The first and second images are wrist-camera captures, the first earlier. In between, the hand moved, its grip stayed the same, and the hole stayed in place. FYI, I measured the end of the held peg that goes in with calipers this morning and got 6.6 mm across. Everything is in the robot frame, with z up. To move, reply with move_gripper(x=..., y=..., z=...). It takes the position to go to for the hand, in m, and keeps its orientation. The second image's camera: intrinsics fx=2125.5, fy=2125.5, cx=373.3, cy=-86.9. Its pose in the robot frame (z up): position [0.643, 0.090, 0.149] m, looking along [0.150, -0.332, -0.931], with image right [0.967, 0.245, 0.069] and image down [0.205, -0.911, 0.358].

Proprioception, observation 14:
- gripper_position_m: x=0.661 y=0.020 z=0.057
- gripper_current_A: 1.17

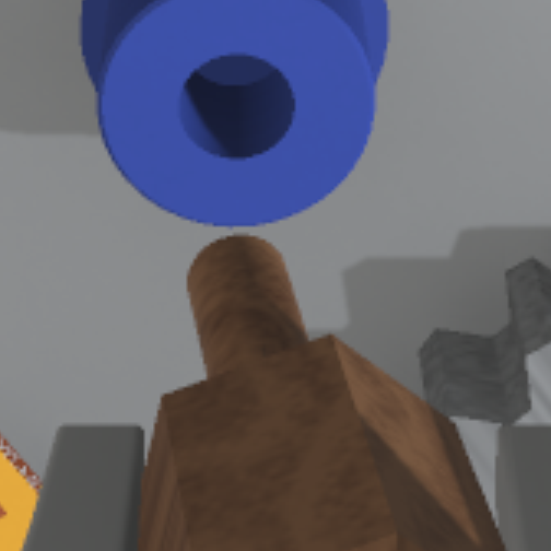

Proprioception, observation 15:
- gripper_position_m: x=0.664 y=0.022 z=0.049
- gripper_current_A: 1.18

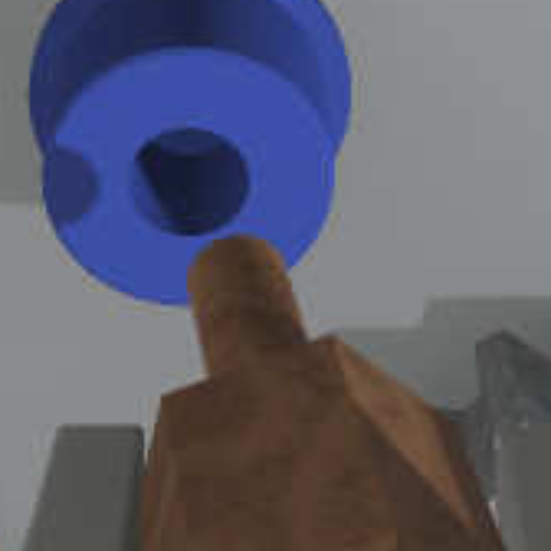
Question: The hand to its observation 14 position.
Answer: move_gripper(x=0.661, y=0.020, z=0.057)
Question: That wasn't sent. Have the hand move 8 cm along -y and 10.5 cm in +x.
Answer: move_gripper(x=0.769, y=-0.058, z=0.049)
